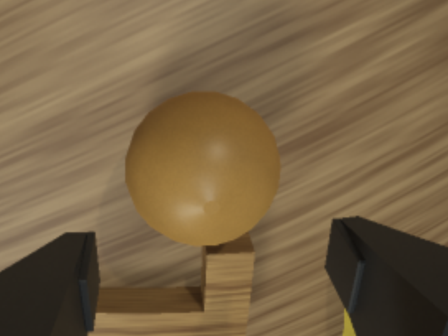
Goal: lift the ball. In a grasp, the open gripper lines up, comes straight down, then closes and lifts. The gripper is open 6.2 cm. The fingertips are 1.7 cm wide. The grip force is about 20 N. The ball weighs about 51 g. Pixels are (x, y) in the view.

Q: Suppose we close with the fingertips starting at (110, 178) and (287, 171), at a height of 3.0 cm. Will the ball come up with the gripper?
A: Yes.
